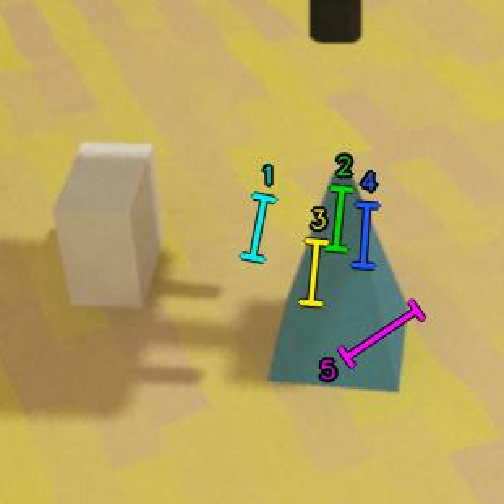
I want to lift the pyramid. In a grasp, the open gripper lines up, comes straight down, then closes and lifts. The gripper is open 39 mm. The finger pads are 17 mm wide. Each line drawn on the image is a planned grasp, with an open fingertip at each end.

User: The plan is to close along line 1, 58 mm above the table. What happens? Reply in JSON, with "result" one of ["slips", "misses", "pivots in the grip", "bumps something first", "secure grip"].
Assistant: {"result": "misses"}
